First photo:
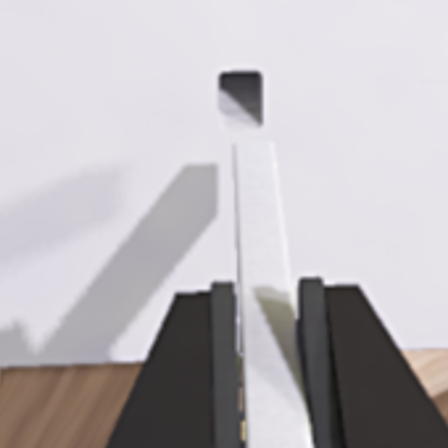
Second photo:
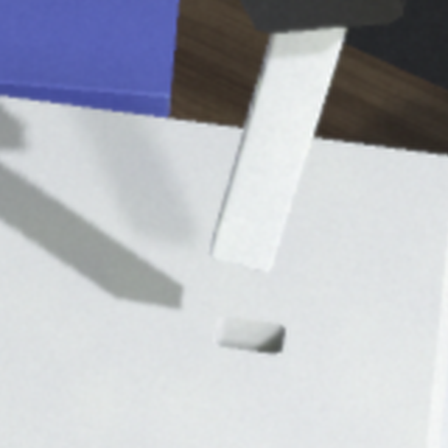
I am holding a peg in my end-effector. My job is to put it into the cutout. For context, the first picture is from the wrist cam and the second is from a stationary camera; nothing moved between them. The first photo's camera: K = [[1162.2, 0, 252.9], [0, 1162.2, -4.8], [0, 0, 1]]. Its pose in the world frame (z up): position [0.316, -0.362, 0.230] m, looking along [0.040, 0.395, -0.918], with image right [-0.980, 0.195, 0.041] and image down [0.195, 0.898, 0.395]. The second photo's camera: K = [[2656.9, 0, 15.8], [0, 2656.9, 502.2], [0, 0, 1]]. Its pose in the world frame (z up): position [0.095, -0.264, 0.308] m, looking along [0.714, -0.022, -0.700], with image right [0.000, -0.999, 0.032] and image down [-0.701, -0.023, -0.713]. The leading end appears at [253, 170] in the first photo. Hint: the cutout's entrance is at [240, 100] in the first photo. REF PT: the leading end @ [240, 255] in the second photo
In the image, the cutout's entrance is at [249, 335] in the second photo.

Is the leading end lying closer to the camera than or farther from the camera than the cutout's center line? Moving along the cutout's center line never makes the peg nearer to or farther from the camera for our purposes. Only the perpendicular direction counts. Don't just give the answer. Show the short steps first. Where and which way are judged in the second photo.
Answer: The second photo: leading end at [240, 255], cutout at [249, 335]
The first photo: leading end at [253, 170], cutout at [240, 100]
Let g be the gap along the axis, d the offset away from the second photo's camera, and s the offset to the right in the second photo
s ≈ -2.1 mm
In the second photo it looks 8.7 mm out along the axis: 0.76 g + 0.65 d = 8.7
In the first photo it looks 1.0 mm across the axis (right is positive): -1.0 d - 0.01 s = 1.0
Solving: g = 12.3 mm, d = -1.0 mm
Final answer: closer

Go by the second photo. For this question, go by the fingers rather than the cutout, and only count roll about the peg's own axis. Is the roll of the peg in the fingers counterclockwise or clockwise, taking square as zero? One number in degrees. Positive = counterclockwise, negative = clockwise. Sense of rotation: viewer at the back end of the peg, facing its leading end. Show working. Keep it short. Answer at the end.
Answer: Across its leading end, its midline runs from [213, 248] to [267, 261]
Square in the fingers, that would run from [213, 248] to [267, 261]
So it's rolled about 0°
Final answer: 0

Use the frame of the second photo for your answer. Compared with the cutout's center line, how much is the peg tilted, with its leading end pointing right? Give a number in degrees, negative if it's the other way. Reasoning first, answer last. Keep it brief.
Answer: Leading end at [240, 255]
20 mm back along its center line: [283, 112]
If it were straight, that would be at [257, 108]
The difference has a component of 26.4 px right
At about 9.47 px/mm, that's 26.4 / 9.47 = 2.8 mm
Its back end leans asin(2.8 / 20) = 8° that way, so its leading end points left
Final answer: -8

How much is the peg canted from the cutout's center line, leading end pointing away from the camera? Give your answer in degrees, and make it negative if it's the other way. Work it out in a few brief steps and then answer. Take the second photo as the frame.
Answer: Leading end at [240, 255]
20 mm back along its center line: [283, 112]
If it were straight, that would be at [257, 108]
The difference has a component of 0.0 px farther from the camera
At about 5.57 px/mm, that's 0.0 / 5.57 = 0.0 mm
Its back end leans asin(0.0 / 20) = 0° that way
Final answer: 0
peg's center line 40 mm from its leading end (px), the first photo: [271, 384]
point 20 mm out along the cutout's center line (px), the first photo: [246, 193]
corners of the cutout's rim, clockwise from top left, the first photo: [216, 70], [263, 69], [264, 129], [218, 130]
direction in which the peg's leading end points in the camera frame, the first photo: [-0.03, -0.26, 0.96]
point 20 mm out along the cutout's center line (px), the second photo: [266, 196]
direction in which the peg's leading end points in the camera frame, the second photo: [-0.17, 0.69, 0.70]
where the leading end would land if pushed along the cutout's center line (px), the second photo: [230, 338]
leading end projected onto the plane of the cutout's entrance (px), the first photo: [249, 115]
